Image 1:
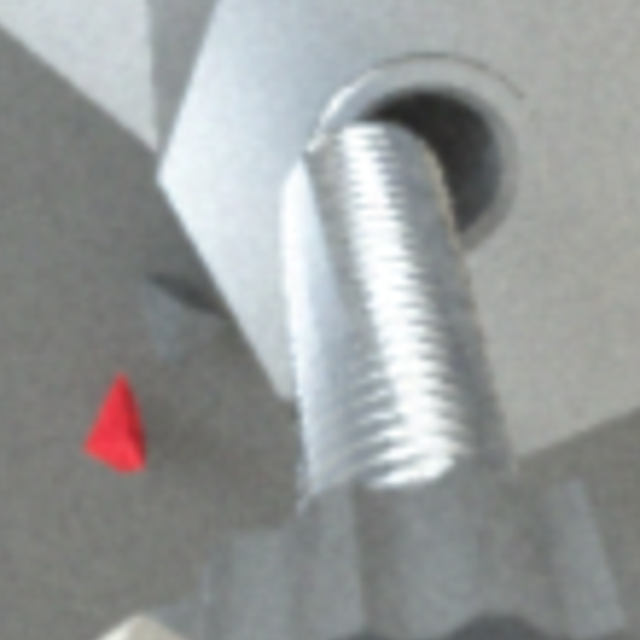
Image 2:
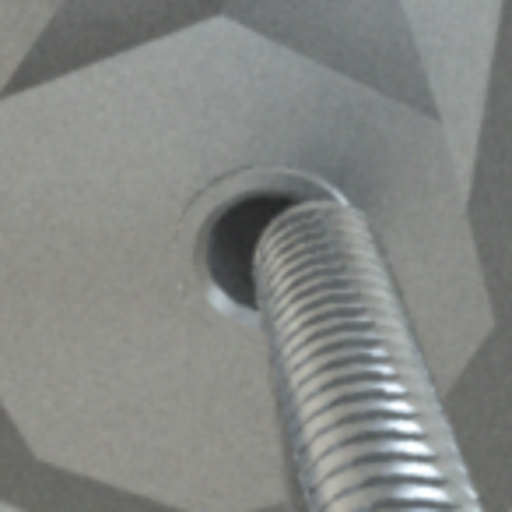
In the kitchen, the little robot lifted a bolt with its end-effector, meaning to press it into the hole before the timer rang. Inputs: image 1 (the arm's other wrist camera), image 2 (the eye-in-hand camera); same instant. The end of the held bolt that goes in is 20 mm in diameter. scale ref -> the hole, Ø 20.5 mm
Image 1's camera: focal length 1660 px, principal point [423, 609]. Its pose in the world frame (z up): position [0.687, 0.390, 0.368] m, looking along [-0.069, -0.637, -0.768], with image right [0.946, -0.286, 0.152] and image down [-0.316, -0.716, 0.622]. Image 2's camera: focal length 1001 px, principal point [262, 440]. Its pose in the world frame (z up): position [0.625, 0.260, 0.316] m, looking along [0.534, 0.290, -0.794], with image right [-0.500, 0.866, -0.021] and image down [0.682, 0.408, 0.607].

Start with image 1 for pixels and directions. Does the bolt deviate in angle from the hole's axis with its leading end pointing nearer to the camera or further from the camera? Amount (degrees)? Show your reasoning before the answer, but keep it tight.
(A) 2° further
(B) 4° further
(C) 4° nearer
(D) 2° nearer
If it were straight, the bolt would be seen about 26° from end-on
It's seen about 22° from end-on
Its rear end leans 26 - 22 = 4° nearer to the camera, so its leading end points further from the camera
Answer: B
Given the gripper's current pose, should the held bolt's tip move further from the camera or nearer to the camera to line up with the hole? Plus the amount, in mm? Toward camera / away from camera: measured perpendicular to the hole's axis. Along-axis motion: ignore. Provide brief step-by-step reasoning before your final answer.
Image 1: leading end at [366, 196], hole at [425, 178]
Image 2: leading end at [318, 259], hole at [269, 261]
Let g be the gap along the axis, d the offset away from image 1's camera, and s the offset to the right in image 1
s ≈ -7.7 mm
In image 1 it looks -0.5 mm out along the axis: 0.44 g + 0.9 d + 0.04 s = -0.5
In image 2 it looks -0.5 mm out along the axis: 0.46 g - 0.43 d + 0.78 s = -0.5
Solving: g = 8.1 mm, d = -4.2 mm
Answer: Further, 4.2 mm
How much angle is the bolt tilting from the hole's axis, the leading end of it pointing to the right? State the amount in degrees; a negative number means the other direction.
3
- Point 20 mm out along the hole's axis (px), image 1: [451, 250]
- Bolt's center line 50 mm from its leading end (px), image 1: [394, 391]
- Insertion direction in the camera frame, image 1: [-0.15, -0.62, 0.77]
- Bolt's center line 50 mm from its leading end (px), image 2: [371, 470]
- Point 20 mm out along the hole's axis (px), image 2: [267, 327]
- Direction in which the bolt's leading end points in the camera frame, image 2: [-0.07, -0.60, 0.79]
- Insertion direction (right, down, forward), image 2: [0.02, -0.61, 0.79]
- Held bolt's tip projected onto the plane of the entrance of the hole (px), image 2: [317, 235]
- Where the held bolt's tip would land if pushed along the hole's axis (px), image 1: [358, 169]
